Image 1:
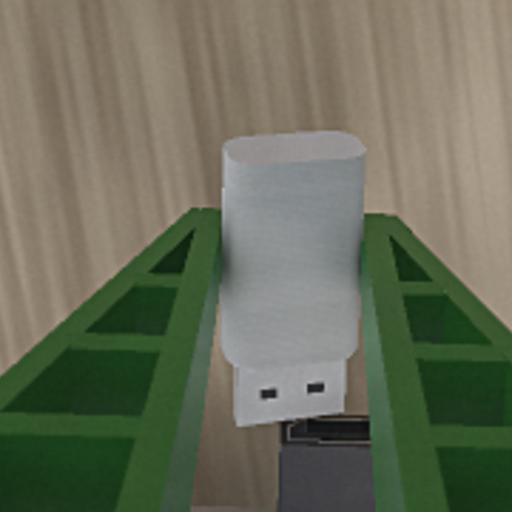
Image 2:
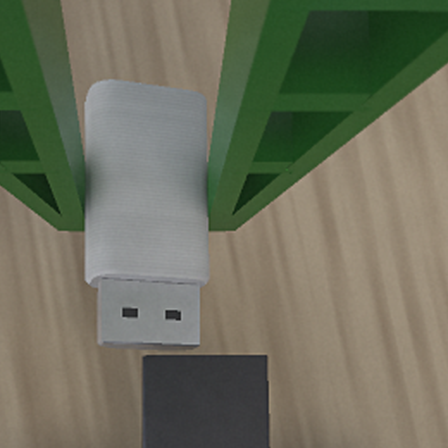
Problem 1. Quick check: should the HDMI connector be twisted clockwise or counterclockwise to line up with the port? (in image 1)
clockwise
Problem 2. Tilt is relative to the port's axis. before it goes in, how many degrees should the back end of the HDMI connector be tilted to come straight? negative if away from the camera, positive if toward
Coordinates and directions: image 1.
-2°
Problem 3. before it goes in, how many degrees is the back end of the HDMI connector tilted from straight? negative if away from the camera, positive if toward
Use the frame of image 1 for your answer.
+2°
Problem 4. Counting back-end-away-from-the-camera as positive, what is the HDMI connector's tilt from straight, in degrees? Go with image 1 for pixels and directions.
-2 degrees
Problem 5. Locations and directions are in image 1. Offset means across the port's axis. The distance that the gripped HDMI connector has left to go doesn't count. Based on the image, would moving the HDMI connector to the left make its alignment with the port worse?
Yes
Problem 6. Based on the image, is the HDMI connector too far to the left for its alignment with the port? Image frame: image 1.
Yes
